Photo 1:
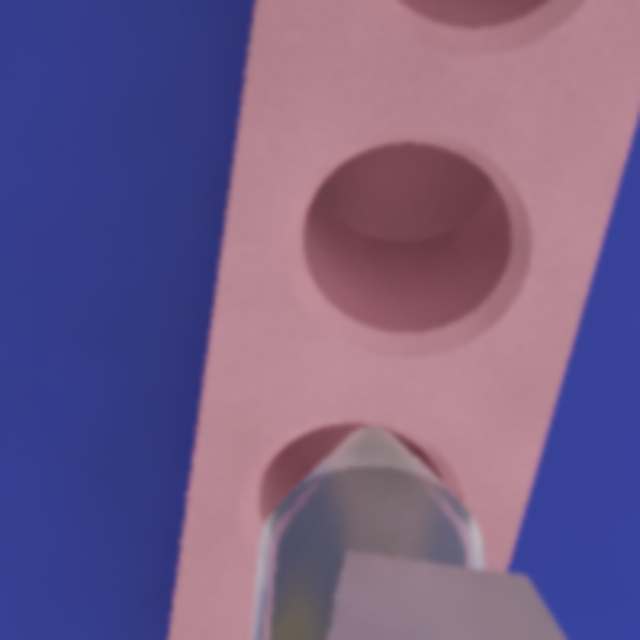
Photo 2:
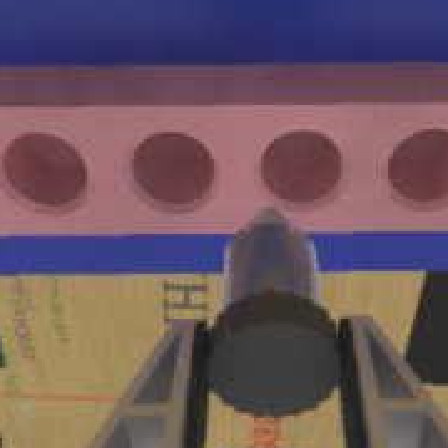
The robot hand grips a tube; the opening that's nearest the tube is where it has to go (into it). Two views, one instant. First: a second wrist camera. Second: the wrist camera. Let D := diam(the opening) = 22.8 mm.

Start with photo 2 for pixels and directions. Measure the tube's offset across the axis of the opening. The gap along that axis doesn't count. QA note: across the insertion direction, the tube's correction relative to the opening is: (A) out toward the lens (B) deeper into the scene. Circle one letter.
B
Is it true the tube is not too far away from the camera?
Yes
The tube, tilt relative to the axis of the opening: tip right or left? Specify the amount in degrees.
Left, 1°
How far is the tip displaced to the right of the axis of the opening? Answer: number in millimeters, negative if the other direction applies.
-9.2
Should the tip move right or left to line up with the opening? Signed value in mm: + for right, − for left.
9.2
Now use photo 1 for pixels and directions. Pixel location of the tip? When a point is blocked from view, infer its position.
[371, 448]
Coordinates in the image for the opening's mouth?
[407, 250]
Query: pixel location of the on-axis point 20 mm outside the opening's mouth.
[411, 346]
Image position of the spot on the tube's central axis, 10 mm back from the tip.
[371, 505]
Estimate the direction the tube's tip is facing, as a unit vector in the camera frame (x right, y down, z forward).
[0.00, -0.63, 0.77]
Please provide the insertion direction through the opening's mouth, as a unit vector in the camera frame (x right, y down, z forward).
[-0.01, -0.65, 0.76]
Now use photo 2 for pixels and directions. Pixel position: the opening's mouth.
[301, 171]
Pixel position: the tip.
[268, 215]
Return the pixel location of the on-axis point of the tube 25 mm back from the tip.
[270, 278]
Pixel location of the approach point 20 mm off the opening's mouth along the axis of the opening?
[305, 211]
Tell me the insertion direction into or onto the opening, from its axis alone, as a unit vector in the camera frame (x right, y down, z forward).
[-0.01, -0.64, 0.76]
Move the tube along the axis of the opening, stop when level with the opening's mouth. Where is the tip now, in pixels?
[267, 164]
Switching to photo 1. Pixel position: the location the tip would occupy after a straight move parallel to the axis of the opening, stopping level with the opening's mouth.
[371, 321]
